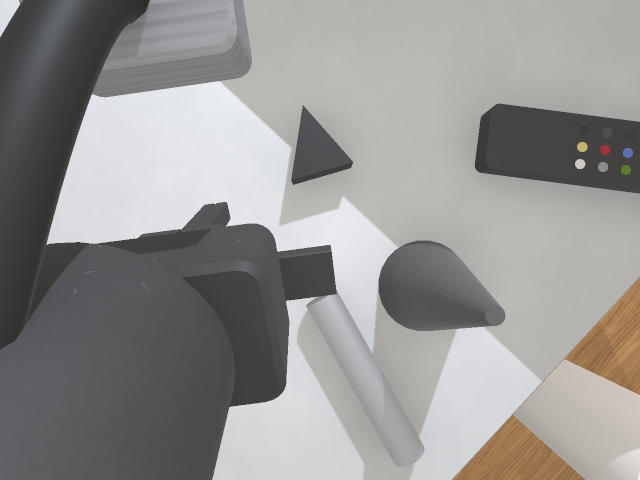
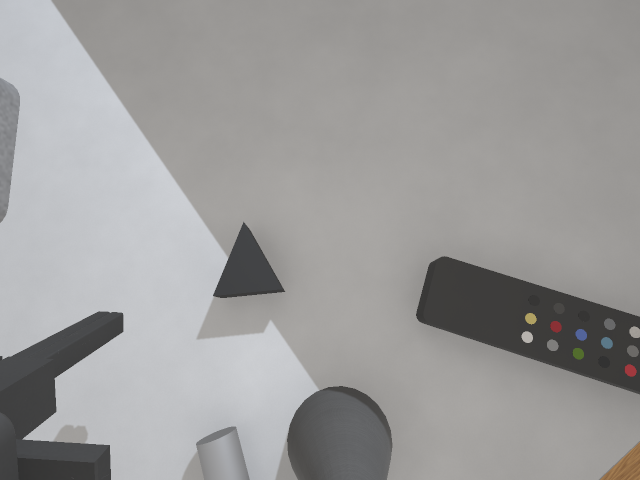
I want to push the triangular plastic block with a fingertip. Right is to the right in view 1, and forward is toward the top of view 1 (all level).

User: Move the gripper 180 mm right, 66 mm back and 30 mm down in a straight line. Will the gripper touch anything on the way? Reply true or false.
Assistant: true
